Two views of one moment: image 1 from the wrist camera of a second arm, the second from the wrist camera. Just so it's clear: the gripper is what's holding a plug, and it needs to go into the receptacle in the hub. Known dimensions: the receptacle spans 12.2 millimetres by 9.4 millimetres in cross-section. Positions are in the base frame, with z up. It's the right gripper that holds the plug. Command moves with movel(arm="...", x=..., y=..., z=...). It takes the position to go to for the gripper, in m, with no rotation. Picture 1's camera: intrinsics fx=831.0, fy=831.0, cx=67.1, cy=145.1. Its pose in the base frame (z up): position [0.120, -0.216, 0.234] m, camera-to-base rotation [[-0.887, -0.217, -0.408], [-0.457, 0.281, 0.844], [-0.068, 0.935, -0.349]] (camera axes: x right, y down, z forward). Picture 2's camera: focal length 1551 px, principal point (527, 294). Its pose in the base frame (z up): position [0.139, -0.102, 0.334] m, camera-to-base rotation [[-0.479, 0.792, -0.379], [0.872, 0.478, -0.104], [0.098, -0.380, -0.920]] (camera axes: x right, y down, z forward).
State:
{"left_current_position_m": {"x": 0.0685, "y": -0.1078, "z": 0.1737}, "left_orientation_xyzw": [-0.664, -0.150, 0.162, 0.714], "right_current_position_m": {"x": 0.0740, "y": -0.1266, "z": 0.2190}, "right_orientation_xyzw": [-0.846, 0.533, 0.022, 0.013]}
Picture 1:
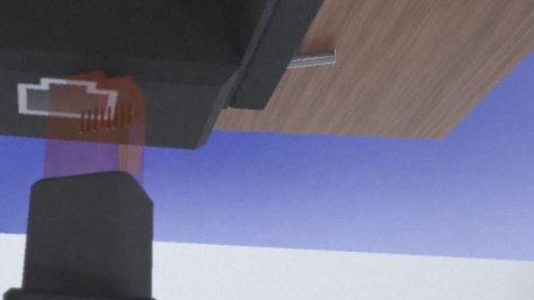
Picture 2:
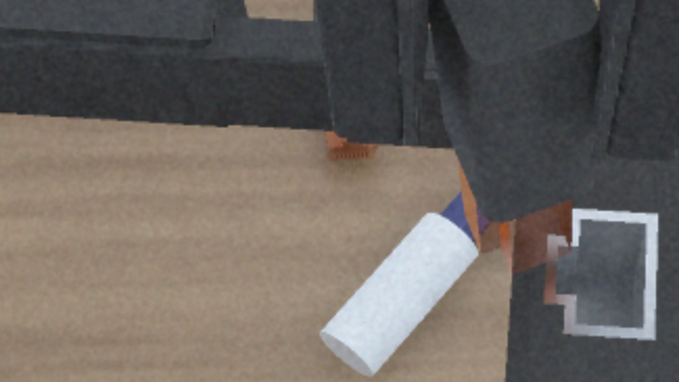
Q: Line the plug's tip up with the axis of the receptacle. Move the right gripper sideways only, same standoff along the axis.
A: movel(arm="right", x=0.0736, y=-0.1159, z=0.2197)
